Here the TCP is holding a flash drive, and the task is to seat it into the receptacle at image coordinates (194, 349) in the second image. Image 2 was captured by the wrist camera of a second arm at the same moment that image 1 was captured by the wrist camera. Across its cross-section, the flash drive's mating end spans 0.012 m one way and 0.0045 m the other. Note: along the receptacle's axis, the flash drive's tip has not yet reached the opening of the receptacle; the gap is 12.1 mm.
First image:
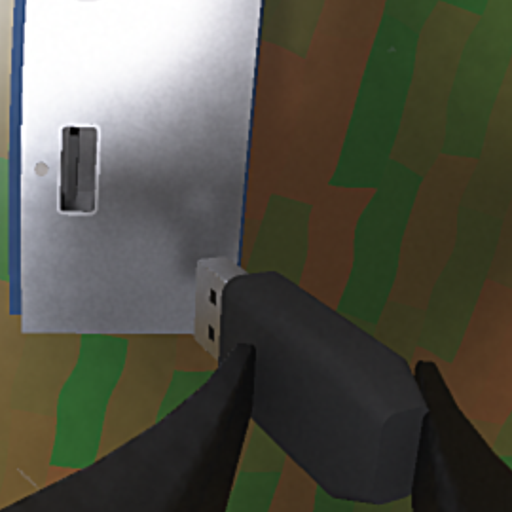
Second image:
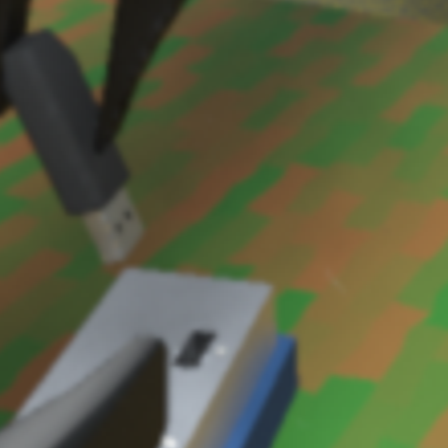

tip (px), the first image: (209, 298)
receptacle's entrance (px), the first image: (78, 169)
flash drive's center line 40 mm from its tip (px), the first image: (373, 433)
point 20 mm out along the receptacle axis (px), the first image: (74, 206)
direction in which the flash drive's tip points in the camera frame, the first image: [-0.51, -0.38, 0.77]
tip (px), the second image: (125, 247)
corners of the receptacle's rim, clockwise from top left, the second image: (193, 329), (217, 332), (196, 369), (170, 366)
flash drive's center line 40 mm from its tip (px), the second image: (37, 65)
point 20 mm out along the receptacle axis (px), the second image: (184, 262)
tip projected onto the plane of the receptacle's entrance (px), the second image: (132, 298)
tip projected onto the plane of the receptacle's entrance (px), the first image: (199, 269)
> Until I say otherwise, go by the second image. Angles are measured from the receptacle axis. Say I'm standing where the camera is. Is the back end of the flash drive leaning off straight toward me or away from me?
Away
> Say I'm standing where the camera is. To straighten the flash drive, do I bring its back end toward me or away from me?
Toward
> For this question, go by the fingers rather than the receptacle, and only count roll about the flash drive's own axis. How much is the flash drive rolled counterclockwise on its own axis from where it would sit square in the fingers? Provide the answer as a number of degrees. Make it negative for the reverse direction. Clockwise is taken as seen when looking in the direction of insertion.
-1
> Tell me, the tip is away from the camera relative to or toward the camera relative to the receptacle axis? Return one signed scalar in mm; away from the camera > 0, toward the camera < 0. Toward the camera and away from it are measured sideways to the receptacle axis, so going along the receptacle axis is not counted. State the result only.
21.4
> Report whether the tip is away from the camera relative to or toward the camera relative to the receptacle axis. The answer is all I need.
away
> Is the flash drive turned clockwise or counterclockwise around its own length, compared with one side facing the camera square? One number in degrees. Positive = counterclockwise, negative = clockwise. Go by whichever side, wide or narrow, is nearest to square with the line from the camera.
-32
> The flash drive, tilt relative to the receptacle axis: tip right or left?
right
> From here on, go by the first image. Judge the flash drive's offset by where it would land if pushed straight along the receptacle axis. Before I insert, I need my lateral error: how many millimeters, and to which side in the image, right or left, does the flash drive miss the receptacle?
15.4 mm, right
